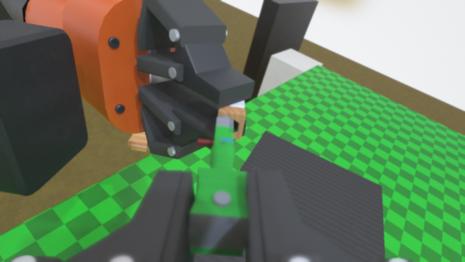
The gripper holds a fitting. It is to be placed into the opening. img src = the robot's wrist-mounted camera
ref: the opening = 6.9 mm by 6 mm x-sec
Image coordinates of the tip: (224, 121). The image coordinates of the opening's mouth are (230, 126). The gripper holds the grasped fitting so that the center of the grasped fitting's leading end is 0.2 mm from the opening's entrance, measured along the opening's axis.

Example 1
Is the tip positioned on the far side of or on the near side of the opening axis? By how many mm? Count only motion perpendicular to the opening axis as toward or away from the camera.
near side, 2.2 mm
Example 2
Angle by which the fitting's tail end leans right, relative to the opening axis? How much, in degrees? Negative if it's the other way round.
0
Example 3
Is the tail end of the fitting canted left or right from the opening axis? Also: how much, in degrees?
0°
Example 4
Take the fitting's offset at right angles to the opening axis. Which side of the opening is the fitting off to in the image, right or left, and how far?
Left, 2.5 mm
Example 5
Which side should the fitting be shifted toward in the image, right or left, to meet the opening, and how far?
Right, 2.5 mm
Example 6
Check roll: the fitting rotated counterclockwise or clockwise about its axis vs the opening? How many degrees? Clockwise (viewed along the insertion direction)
counterclockwise, 1°
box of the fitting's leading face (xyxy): [217, 114, 231, 127]
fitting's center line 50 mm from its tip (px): (218, 230)
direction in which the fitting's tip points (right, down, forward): [0.00, -0.52, 0.86]
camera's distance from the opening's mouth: 10.1 cm
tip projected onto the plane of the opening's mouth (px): (224, 121)
